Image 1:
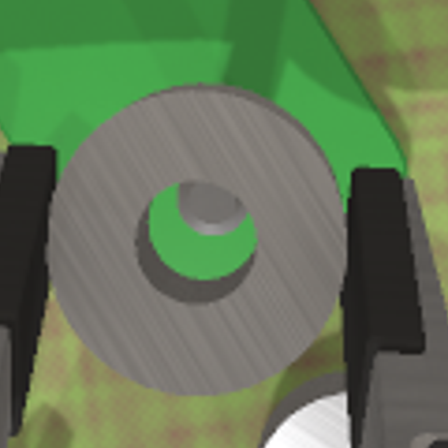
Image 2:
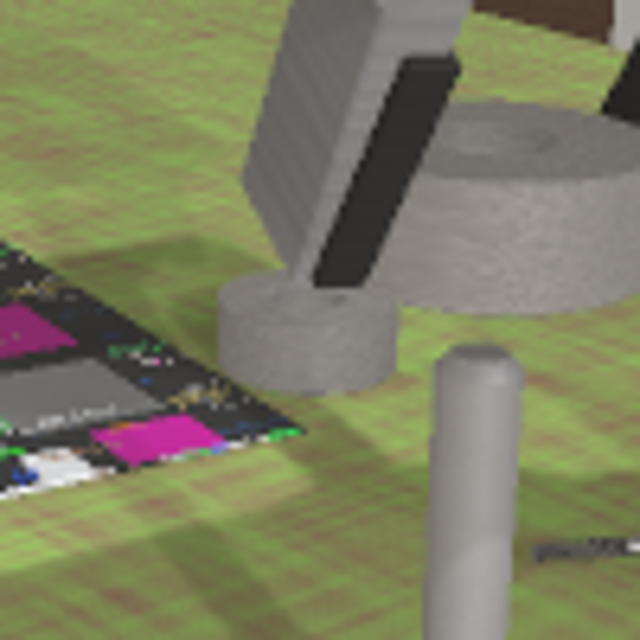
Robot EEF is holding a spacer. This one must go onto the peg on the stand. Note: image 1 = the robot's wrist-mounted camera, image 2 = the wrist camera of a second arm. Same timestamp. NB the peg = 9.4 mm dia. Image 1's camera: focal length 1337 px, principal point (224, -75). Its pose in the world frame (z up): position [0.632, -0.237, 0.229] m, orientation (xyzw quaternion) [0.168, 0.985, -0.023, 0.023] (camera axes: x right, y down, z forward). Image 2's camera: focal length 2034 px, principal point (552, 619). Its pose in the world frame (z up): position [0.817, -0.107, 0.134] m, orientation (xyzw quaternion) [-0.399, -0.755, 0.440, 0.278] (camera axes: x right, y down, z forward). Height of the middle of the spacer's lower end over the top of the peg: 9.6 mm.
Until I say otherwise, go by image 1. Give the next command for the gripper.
It's lined up and straight, so slide it straight on.
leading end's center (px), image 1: (204, 222)
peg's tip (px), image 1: (212, 200)
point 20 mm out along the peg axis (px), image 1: (201, 231)
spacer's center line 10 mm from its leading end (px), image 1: (197, 238)
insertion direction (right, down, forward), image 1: [0.05, 0.04, 1.00]
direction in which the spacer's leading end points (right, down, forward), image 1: [0.06, 0.05, 1.00]
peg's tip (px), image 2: (479, 351)
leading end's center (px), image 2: (487, 264)
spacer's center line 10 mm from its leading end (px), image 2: (491, 165)
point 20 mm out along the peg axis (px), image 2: (490, 158)
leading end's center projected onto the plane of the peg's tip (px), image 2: (482, 355)
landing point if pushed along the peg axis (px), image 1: (209, 208)
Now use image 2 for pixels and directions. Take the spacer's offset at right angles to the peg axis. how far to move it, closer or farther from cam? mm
farther, 1 mm
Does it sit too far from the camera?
No.
